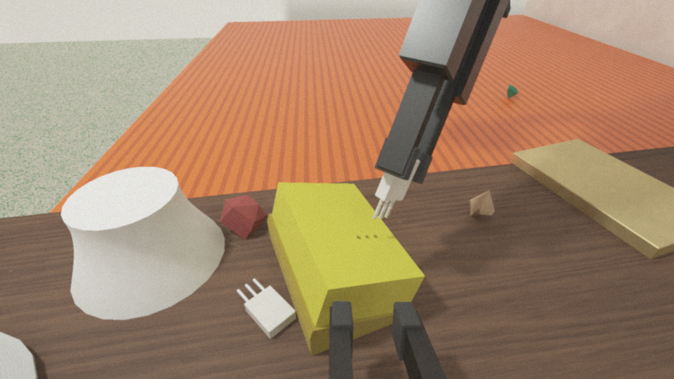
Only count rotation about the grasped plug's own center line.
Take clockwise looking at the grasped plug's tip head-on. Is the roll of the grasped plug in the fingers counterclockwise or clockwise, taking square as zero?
Counterclockwise

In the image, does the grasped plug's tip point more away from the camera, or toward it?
Away

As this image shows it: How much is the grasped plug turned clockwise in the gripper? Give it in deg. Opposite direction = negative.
12.3
